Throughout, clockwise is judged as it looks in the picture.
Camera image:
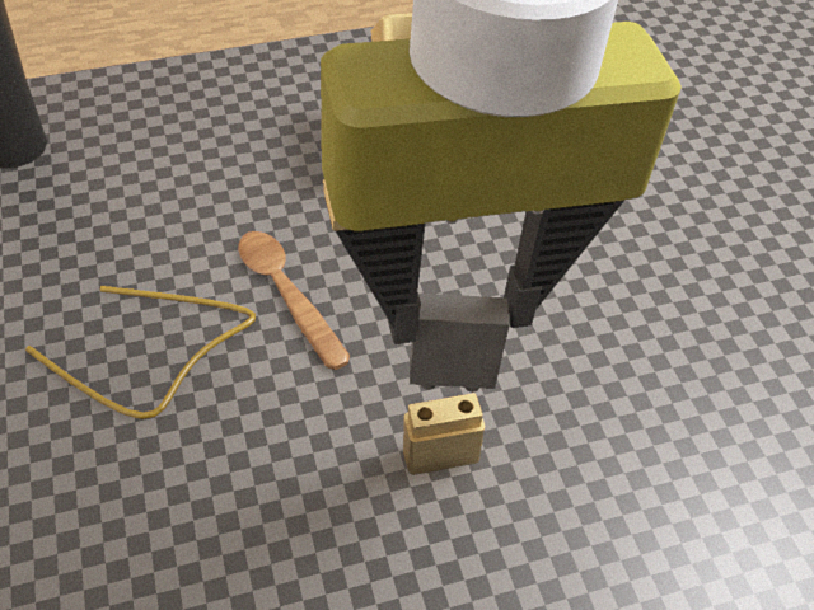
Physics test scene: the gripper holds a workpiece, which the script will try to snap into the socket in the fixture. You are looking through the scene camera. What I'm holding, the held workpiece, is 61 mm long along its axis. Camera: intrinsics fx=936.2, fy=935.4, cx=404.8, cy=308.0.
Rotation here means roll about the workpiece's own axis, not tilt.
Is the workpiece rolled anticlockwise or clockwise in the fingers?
clockwise
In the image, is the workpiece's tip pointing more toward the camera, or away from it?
away
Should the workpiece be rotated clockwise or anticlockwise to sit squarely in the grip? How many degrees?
14° anticlockwise
